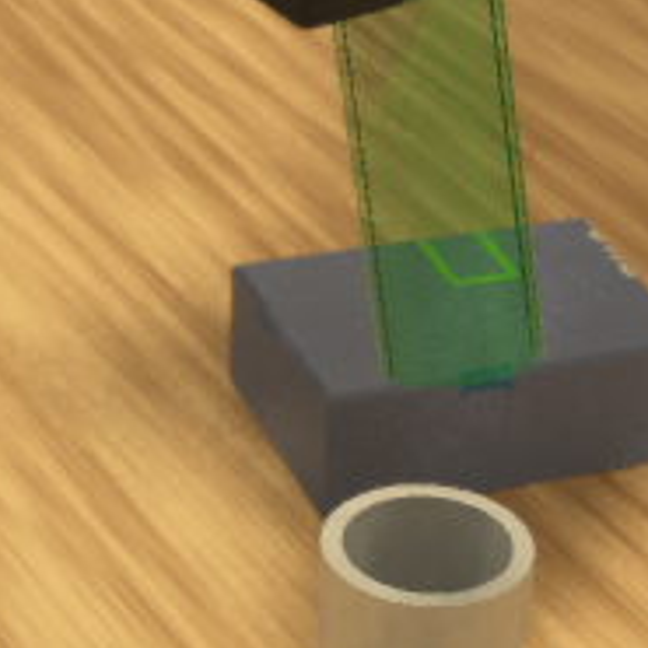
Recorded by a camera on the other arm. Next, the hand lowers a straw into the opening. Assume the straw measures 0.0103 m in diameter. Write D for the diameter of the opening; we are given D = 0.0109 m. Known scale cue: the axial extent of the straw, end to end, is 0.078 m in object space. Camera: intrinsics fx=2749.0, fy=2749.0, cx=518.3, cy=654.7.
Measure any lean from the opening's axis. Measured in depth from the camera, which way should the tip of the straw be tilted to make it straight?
Away from the camera

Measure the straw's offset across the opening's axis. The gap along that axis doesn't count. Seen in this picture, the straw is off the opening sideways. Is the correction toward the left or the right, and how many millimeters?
Toward the left, 1.3 mm

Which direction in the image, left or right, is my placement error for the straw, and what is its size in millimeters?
Right, 1.3 mm

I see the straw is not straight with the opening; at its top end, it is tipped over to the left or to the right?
It is tipped to the left.

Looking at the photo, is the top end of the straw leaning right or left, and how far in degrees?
Left, 12°

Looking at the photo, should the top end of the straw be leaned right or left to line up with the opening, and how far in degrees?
Right, 12°

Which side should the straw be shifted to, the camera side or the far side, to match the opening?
The camera side, 4.1 mm.

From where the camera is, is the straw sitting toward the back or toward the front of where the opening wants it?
back

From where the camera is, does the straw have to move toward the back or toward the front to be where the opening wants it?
front
